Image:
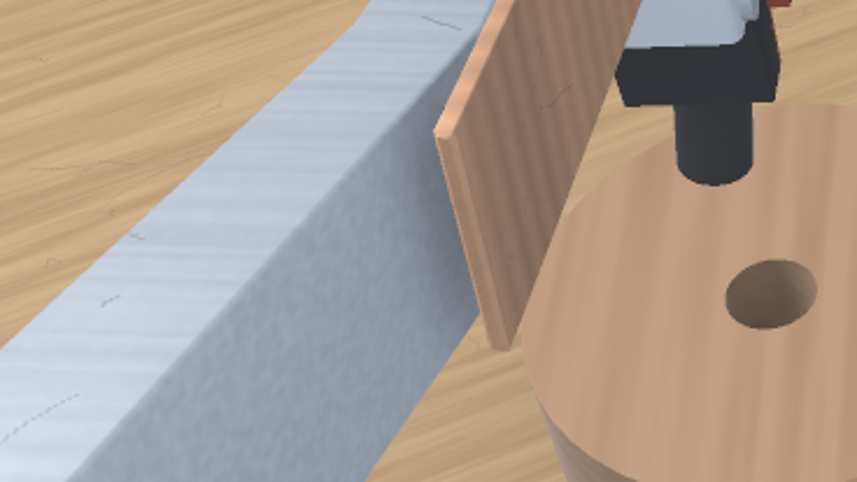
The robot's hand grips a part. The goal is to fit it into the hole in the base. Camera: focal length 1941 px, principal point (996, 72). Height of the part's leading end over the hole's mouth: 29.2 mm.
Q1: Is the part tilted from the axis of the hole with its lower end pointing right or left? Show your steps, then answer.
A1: Lower end at (715, 160)
10 mm back along its center line: (713, 104)
If it were straight, that would be at (702, 107)
The difference has a component of 10.5 px right
At about 7.47 px/mm, that's 10.5 / 7.47 = 1.4 mm
Its rear end leans asin(1.4 / 10) = 8° that way, so its lower end points left
Answer: left
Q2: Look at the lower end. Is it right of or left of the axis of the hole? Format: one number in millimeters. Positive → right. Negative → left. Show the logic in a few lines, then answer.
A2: Lower end at (715, 160), hole at (771, 293)
Gap along the axis ≈ 29.2 mm
Pushed straight in, it lands at (748, 300)
Its miss has a component of 23.4 px left
Scale that way ≈ 6.79 px/mm
Offset = 23.4 / 6.79 = 3.4 mm
Answer: -3.4
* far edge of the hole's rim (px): (763, 261)
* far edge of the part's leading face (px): (709, 135)
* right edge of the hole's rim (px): (816, 282)
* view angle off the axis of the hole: 43°
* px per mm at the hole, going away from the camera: 4.9
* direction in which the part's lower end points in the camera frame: [-0.06, 0.78, 0.63]
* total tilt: 8°
